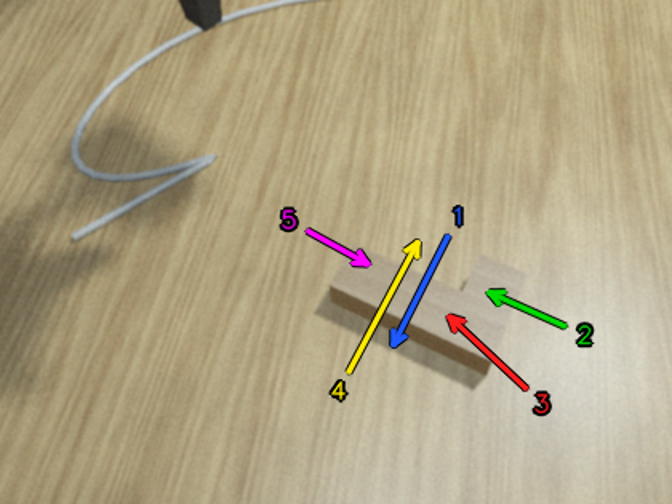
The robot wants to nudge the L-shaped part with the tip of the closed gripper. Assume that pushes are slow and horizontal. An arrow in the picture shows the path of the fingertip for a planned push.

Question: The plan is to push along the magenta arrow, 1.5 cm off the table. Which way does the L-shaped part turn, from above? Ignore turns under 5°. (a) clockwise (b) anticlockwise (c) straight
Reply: c
